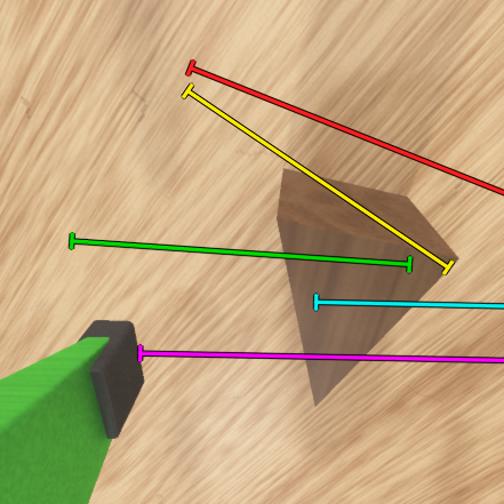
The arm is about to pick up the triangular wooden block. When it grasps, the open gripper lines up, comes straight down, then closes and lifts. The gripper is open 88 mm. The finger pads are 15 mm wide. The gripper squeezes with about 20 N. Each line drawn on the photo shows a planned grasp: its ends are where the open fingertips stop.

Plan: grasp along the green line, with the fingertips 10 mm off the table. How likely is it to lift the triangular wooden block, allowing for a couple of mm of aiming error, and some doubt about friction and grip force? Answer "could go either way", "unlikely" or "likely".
likely
